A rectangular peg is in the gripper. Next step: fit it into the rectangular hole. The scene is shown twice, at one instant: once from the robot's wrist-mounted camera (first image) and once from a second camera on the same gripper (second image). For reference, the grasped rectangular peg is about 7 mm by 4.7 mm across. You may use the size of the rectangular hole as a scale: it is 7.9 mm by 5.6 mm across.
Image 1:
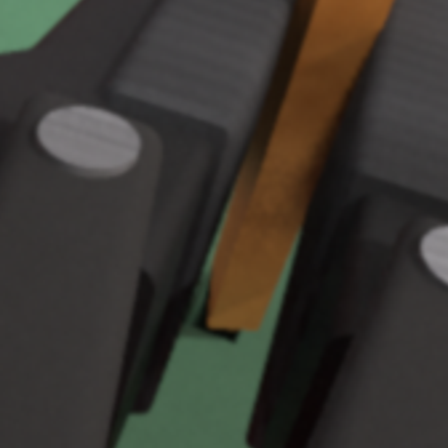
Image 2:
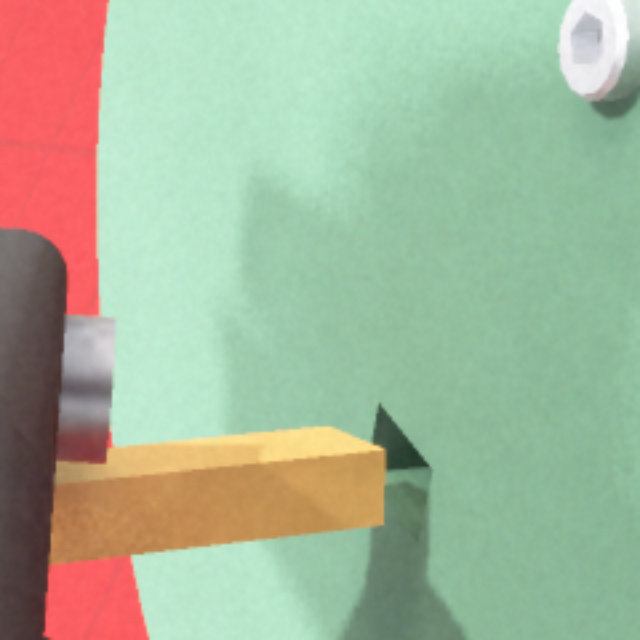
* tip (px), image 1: (234, 294)
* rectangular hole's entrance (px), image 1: (224, 300)
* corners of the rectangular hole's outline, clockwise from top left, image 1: (213, 259), (264, 279), (235, 343), (181, 322)
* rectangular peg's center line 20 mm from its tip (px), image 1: (274, 183)
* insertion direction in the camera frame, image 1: [-0.25, 0.69, 0.68]
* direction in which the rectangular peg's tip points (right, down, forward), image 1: [-0.28, 0.63, 0.73]
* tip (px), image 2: (354, 474)
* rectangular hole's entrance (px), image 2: (397, 471)
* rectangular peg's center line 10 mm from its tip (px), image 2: (205, 490)
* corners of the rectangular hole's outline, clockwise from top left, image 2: (378, 402), (433, 469), (417, 543), (365, 473)
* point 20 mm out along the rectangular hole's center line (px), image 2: (92, 505)
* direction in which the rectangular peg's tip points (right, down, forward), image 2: [0.96, -0.09, 0.26]
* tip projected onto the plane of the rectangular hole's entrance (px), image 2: (409, 468)
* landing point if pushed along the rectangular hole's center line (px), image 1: (229, 314)
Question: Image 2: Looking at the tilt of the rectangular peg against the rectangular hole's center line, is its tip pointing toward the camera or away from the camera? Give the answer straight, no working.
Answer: away
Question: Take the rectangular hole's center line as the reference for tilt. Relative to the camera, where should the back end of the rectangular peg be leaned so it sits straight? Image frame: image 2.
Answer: Away from the camera
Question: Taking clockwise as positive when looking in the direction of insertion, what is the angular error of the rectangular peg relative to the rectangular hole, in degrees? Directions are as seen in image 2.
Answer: -20°
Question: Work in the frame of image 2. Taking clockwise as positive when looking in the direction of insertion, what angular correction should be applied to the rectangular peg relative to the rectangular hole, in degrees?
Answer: 20°
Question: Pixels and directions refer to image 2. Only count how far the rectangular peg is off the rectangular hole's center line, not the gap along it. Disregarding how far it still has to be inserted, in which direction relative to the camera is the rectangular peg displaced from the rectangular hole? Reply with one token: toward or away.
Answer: toward
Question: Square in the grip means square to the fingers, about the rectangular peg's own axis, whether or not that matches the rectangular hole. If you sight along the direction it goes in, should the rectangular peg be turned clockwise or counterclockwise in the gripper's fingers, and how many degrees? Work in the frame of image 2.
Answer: Clockwise, 14 degrees
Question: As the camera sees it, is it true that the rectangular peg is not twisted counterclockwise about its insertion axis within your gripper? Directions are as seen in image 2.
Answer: No
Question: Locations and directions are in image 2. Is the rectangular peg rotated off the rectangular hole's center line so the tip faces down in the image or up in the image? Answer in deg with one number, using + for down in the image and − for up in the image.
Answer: 0
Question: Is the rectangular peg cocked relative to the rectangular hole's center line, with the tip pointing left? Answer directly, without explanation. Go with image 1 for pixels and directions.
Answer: yes
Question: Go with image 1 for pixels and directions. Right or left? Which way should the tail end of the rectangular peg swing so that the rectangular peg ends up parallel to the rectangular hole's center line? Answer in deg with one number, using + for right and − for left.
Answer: -2
